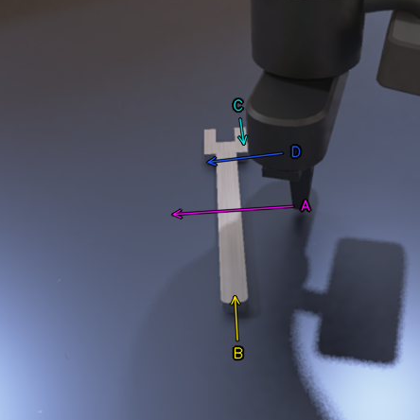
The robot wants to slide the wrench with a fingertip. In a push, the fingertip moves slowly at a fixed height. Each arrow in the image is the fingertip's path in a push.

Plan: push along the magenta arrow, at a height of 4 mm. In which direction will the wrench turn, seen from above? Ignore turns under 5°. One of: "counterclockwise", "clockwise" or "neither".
clockwise
